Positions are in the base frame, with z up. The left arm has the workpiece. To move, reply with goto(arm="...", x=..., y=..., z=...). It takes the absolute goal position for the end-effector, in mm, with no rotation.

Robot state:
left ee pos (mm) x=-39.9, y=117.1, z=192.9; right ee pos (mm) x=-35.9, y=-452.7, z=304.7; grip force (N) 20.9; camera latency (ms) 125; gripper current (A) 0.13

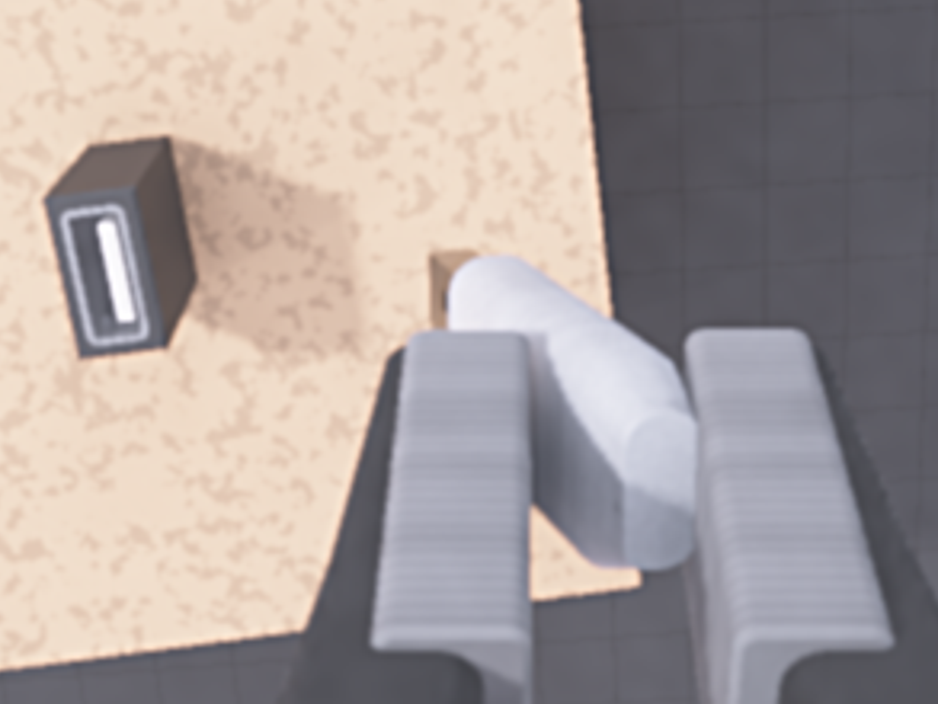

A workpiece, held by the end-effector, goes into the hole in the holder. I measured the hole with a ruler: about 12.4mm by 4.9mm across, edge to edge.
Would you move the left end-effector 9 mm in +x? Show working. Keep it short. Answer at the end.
Now at x=-39.9, y=117.1, z=192.9
Move by x=9.0, y=0.0, z=0.0
x: -39.9 + 9.0 = -30.9
y: 117.1 + 0.0 = 117.1
z: 192.9 + 0.0 = 192.9
Answer: goto(arm="left", x=-30.9, y=117.1, z=192.9)
